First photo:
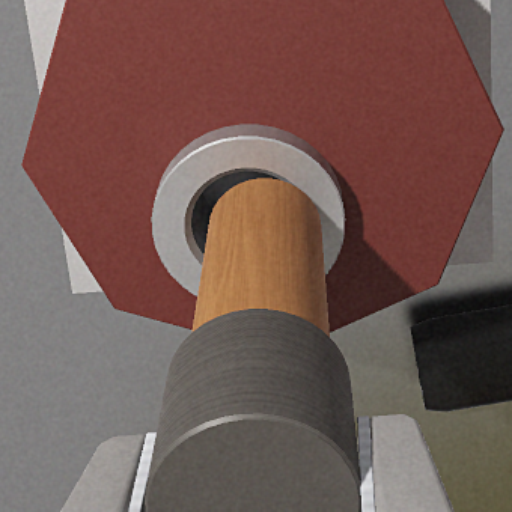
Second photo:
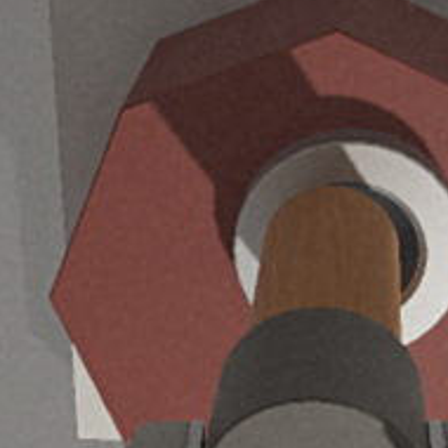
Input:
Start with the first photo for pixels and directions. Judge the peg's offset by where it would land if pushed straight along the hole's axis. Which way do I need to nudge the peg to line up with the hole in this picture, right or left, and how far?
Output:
Left, 3 mm
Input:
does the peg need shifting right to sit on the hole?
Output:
no
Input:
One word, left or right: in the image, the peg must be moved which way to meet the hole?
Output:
left
